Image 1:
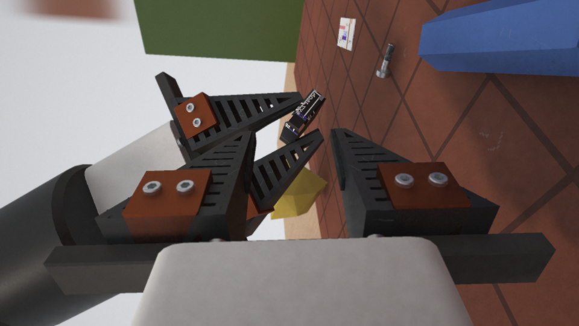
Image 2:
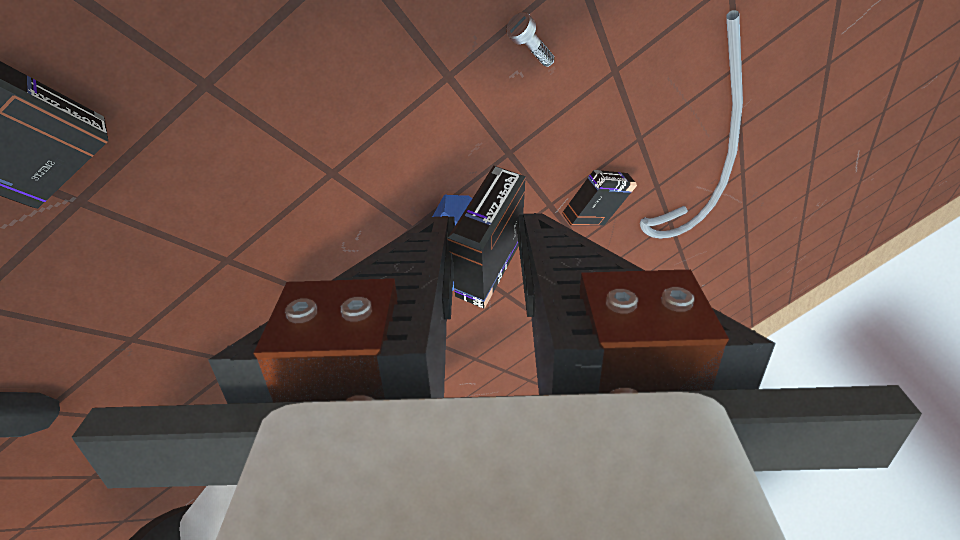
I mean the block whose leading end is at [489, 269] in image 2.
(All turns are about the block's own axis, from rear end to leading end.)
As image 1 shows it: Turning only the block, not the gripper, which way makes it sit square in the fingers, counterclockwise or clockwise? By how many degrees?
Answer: Clockwise, 27 degrees
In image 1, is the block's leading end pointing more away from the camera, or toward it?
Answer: Toward
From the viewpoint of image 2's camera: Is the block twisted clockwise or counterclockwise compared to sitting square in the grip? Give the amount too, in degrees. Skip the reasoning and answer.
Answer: Clockwise, 27 degrees
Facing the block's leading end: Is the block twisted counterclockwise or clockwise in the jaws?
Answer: Counterclockwise
